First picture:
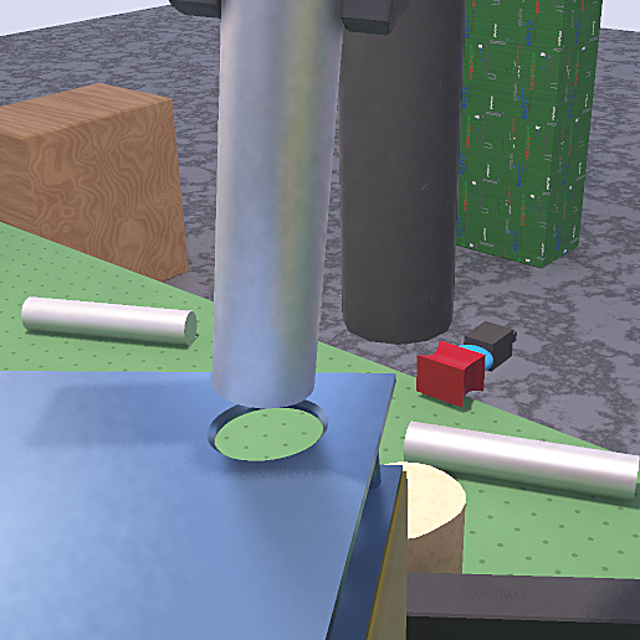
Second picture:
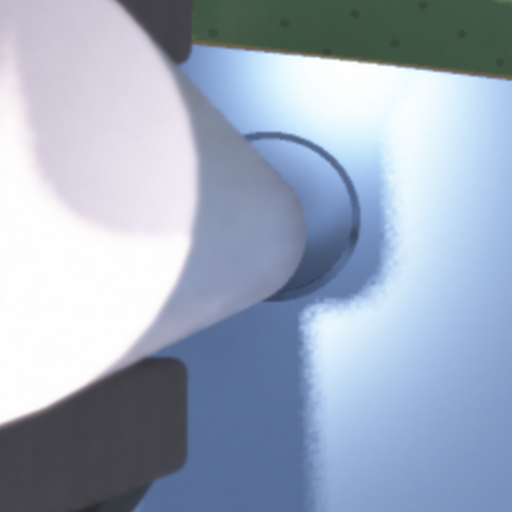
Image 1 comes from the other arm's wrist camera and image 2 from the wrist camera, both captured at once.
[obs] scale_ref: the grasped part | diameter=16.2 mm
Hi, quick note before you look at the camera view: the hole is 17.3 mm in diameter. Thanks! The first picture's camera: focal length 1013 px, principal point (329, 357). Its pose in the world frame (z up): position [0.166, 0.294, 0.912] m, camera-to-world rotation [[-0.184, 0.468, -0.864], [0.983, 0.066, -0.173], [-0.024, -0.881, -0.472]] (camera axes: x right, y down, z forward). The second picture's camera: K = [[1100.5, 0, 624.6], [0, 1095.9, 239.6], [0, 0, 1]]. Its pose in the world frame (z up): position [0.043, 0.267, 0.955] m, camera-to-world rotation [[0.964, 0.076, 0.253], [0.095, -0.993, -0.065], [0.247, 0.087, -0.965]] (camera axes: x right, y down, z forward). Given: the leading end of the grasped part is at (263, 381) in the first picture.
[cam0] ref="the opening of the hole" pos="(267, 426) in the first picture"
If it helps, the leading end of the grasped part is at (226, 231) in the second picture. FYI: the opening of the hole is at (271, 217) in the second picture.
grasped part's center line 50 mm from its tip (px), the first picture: (280, 59)
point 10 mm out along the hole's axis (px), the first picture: (259, 370)
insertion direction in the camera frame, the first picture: [0.09, 0.88, 0.46]
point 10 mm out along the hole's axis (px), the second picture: (265, 231)
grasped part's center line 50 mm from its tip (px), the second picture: (130, 214)
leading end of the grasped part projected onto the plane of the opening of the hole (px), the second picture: (231, 223)
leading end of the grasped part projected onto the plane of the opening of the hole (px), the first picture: (267, 413)

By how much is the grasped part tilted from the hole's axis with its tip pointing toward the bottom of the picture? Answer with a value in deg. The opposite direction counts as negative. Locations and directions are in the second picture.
9.8

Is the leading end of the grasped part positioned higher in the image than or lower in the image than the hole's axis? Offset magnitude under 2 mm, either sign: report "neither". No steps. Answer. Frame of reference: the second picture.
neither
